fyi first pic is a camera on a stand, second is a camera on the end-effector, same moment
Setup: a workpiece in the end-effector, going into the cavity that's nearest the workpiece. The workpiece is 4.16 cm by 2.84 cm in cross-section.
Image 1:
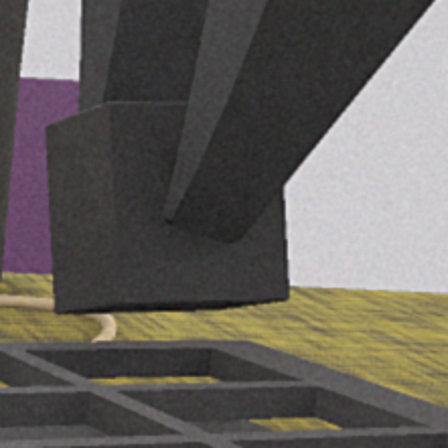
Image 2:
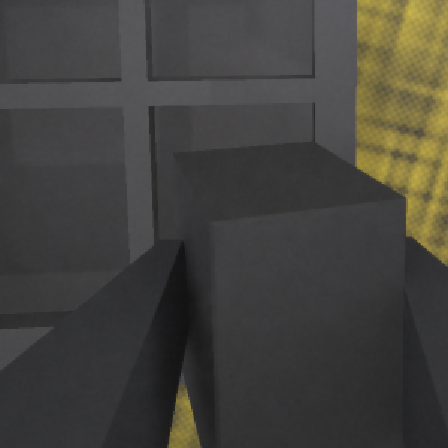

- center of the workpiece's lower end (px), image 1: (170, 308)
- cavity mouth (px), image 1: (159, 365)
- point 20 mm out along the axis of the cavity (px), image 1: (169, 273)
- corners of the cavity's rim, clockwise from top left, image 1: (21, 350), (211, 347), (303, 380), (100, 385)
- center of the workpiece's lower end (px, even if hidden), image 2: (246, 247)
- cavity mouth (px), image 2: (235, 213)
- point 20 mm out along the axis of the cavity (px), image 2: (230, 249)
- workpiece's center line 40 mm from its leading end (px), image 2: (311, 347)
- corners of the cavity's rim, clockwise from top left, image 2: (148, 105), (315, 102), (316, 314), (157, 321)
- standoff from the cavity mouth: 12 mm
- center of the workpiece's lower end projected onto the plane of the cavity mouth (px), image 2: (248, 226)
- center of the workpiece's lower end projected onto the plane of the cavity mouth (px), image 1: (165, 362)
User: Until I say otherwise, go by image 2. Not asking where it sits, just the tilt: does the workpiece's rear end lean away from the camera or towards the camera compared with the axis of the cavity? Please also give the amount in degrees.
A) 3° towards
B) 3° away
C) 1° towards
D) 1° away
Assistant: A
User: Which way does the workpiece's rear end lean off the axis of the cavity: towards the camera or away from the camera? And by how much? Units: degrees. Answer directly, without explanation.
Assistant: towards, 3°
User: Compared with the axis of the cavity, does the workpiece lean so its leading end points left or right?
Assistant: left
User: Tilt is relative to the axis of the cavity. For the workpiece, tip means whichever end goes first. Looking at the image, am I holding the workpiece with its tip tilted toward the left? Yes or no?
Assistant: Yes
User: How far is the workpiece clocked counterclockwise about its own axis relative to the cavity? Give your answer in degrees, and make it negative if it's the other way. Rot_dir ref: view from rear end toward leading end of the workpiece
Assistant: 0
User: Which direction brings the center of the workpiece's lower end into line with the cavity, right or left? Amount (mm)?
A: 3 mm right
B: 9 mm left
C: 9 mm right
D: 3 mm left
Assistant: D
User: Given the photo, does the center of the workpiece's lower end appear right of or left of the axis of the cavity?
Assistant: right
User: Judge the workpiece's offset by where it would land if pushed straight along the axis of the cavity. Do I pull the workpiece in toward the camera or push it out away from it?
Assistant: Pull it in toward the camera, 3 mm.
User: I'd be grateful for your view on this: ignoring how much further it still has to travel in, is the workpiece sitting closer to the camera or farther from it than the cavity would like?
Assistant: farther
